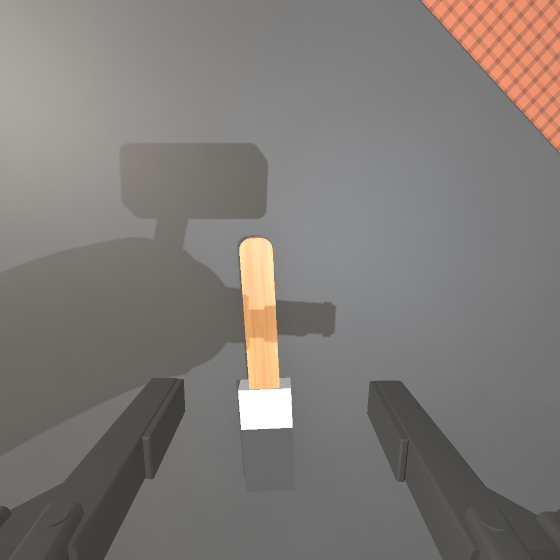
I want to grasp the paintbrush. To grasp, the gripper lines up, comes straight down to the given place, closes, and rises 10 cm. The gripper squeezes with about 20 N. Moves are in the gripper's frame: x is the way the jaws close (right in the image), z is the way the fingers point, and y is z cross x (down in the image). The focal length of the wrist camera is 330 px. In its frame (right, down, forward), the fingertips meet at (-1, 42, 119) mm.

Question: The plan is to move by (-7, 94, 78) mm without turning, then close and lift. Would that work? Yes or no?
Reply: Yes

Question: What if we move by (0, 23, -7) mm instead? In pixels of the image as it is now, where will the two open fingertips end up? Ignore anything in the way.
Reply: (182, 463) and (368, 465)

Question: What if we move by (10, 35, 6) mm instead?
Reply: (219, 466) and (384, 468)

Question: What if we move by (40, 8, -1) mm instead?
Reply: (294, 418) and (475, 420)

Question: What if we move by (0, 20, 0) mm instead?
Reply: (187, 443) and (364, 445)

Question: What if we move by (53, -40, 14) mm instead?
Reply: (332, 279) and (505, 281)
